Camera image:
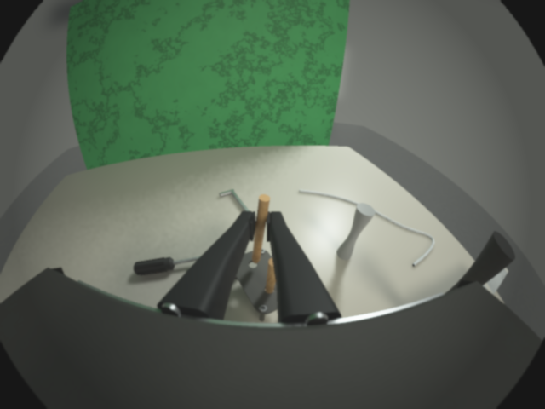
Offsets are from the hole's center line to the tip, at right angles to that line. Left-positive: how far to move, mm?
2.4 mm
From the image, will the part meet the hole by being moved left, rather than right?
Yes
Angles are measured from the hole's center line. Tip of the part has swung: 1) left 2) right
1
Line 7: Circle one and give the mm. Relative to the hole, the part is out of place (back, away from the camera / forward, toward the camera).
Forward, toward the camera, 2.3 mm
